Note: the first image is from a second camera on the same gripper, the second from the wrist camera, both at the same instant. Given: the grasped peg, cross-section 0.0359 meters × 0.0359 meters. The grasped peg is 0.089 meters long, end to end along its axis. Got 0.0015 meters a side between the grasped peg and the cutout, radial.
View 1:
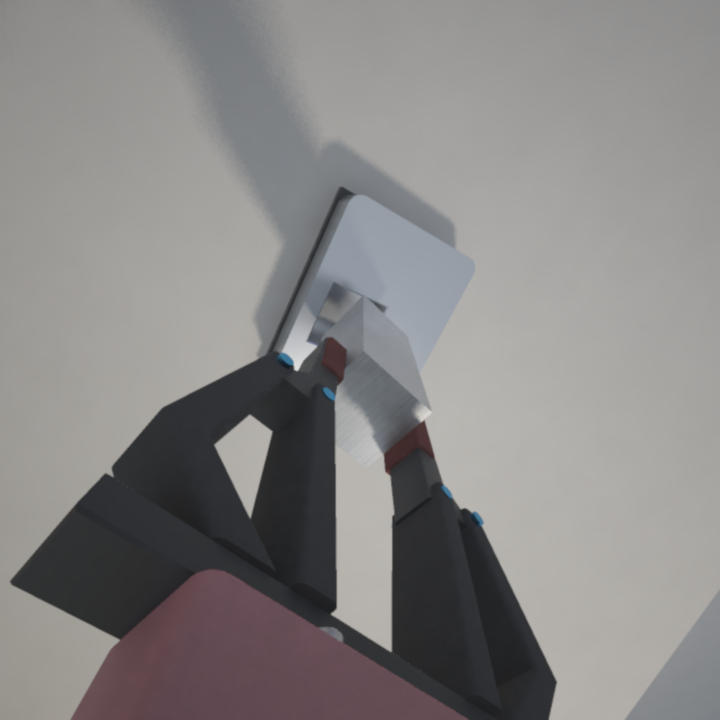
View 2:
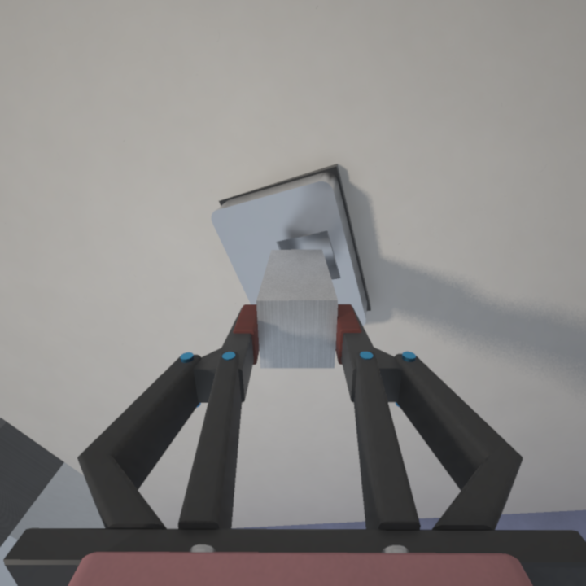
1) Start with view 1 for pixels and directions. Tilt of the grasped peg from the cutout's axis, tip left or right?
Right
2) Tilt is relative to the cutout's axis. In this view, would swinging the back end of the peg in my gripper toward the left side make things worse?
Yes
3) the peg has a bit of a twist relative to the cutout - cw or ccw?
cw
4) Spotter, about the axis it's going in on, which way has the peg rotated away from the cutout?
Clockwise
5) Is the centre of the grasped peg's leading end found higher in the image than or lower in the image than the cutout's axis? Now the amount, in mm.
Lower, 3 mm
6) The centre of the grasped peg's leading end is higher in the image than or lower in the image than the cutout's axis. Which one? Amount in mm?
Lower, 3 mm
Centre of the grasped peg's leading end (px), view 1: (364, 336)
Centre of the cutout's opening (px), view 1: (348, 324)
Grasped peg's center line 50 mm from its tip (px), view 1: (364, 371)
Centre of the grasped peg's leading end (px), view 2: (296, 273)
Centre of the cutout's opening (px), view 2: (308, 260)
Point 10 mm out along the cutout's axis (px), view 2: (306, 266)
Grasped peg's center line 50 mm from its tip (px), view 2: (297, 301)
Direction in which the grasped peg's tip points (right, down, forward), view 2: [0.01, -0.38, 0.92]
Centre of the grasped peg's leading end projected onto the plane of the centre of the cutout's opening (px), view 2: (302, 261)
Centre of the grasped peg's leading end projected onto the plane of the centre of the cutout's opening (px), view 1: (355, 327)
